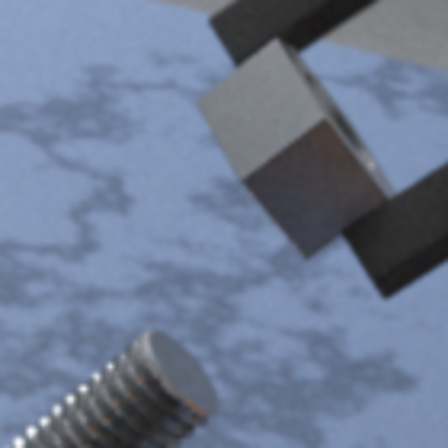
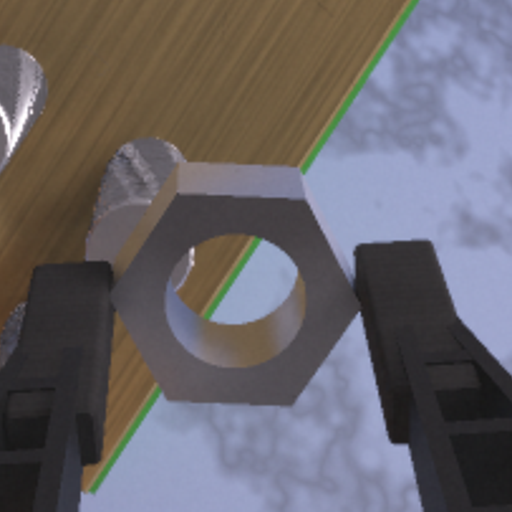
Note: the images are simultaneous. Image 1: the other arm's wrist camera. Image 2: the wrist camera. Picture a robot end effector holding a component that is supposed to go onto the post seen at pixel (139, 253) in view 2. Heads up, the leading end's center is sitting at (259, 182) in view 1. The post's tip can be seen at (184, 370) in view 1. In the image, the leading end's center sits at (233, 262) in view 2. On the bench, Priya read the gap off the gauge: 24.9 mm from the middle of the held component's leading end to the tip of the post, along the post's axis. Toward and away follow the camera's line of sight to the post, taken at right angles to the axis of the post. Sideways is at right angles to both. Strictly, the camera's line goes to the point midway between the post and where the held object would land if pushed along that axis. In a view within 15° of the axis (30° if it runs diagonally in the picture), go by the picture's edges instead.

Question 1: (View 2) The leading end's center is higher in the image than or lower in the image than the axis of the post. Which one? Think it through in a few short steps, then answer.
Leading end at (233, 262), post at (139, 253)
Gap along the axis ≈ 24.9 mm
Pushed straight on, it lands at (227, 220)
Its miss has a component of 33.0 px toward the top of the picture
Scale that way ≈ 6.92 px/mm
Offset = 33.0 / 6.92 = 4.8 mm
Answer: higher

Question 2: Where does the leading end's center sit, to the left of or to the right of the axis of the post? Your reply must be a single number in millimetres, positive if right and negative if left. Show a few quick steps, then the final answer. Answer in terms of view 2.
Leading end at (233, 262), post at (139, 253)
Gap along the axis ≈ 24.9 mm
Pushed straight on, it lands at (227, 220)
Its miss has a component of 88.3 px right
Scale that way ≈ 7.05 px/mm
Offset = 88.3 / 7.05 = 12.5 mm
Answer: 12.5

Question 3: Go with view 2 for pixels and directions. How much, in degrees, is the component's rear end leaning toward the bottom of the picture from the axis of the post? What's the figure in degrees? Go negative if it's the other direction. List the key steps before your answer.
Leading end at (233, 262)
10 mm back along its center line: (234, 290)
If it were straight, that would be at (236, 282)
The difference has a component of 8.3 px toward the bottom of the picture
At about 8.24 px/mm, that's 8.3 / 8.24 = 1.0 mm
Its rear end leans asin(1.0 / 10) = 6° that way, so its leading end points toward the top of the picture
Answer: 6

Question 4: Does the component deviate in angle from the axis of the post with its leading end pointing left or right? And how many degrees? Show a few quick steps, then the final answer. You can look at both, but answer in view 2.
Leading end at (233, 262)
10 mm back along its center line: (234, 290)
If it were straight, that would be at (236, 282)
The difference has a component of 1.2 px left
At about 8.42 px/mm, that's 1.2 / 8.42 = 0.1 mm
Its rear end leans asin(0.1 / 10) = 1° that way, so its leading end points right
Answer: right, 1°
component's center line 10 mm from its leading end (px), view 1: (319, 138)
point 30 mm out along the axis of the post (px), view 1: (347, 236)
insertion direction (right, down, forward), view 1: [-0.73, 0.59, 0.35]
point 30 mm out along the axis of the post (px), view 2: (132, 311)
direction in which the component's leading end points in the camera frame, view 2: [-0.02, -0.24, 0.97]
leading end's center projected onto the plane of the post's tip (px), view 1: (129, 295)

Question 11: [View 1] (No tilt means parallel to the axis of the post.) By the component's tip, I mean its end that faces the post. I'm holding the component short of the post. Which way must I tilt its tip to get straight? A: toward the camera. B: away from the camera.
B

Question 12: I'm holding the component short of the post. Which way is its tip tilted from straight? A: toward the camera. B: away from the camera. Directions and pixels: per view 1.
A
